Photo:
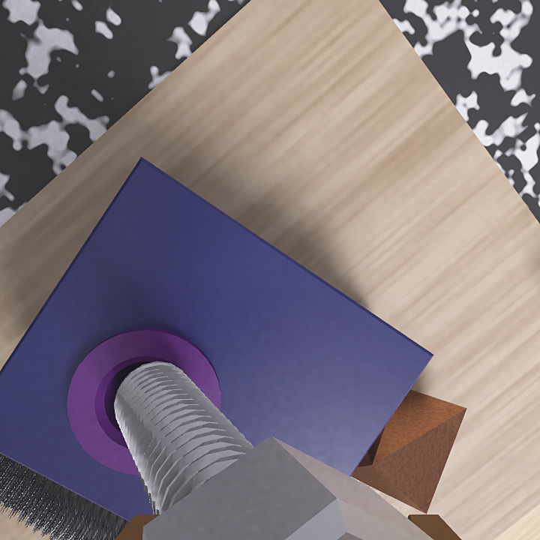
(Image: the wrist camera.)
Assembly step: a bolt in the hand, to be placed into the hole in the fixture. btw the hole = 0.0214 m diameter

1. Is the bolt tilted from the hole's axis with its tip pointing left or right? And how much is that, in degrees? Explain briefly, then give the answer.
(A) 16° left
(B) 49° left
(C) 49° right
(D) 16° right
Tip at (154, 399)
50 mm back along its center line: (217, 500)
If it were straight, that would be at (123, 519)
The difference has a component of 86.7 px right
At about 6.35 px/mm, that's 86.7 / 6.35 = 13.7 mm
Its tail end leans asin(13.7 / 50) = 16° that way, so its tip points left
=> A

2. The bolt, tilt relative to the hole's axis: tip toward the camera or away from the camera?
Away

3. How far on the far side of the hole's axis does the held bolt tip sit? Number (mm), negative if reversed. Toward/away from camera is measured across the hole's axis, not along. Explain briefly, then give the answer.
Tip at (154, 399), hole at (145, 404)
Gap along the axis ≈ 4.1 mm
Pushed straight in, it lands at (155, 393)
Its miss has a component of 12.5 px toward the camera
Scale that way ≈ 3.76 px/mm
Offset = 12.5 / 3.76 = 3.3 mm
=> -3.3
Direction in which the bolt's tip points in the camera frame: [-0.41, -0.09, 0.91]
